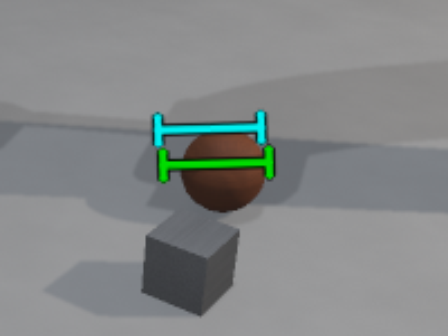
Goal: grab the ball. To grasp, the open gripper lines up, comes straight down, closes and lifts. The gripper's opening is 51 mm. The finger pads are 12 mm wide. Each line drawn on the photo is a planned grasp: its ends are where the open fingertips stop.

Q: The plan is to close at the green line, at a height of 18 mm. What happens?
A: It's held firmly, and lifts cleanly.
